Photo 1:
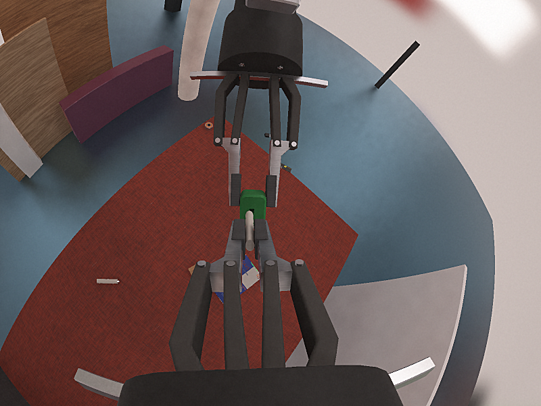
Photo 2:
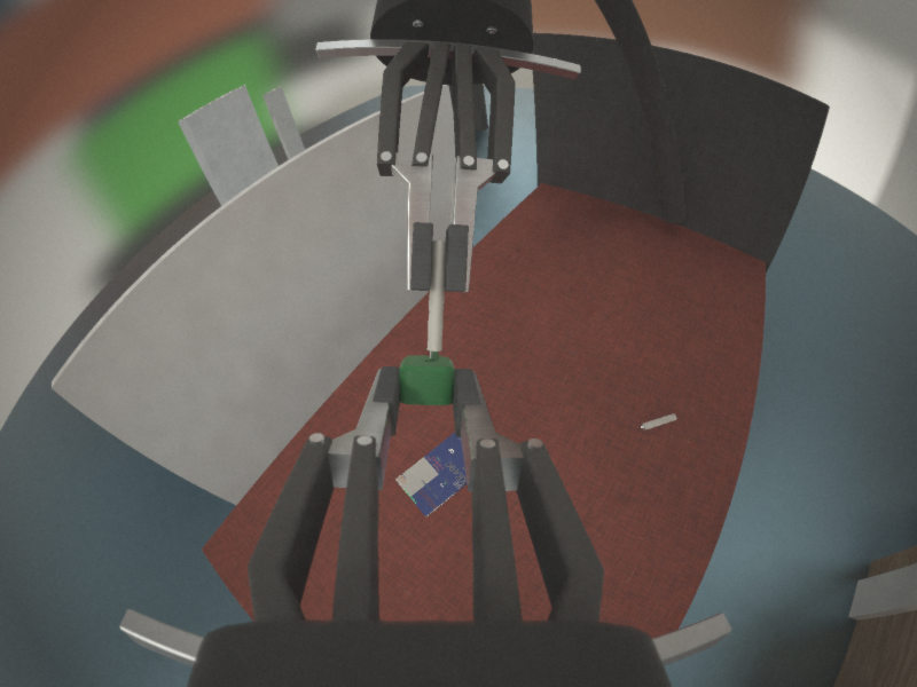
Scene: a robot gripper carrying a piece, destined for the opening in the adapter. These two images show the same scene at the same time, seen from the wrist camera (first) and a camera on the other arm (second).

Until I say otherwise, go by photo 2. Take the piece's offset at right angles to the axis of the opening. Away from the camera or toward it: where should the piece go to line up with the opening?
Toward it

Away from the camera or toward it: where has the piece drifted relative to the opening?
Away from it

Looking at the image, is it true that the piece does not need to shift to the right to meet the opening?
Yes

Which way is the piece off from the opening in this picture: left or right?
right
